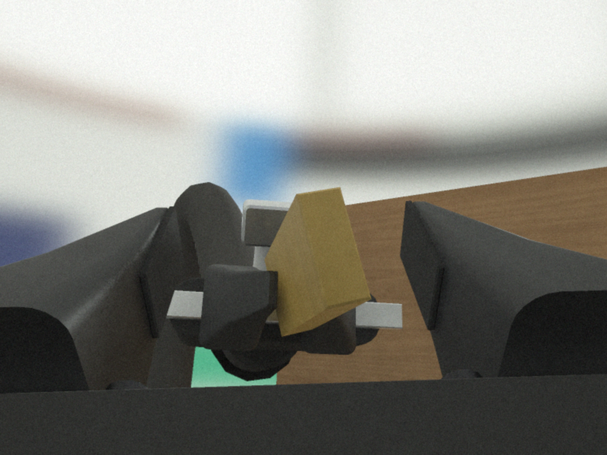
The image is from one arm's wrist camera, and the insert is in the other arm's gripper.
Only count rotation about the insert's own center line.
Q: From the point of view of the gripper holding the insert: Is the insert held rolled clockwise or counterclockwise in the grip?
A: clockwise

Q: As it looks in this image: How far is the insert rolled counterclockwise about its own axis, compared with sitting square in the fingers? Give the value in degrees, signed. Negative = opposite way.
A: 15
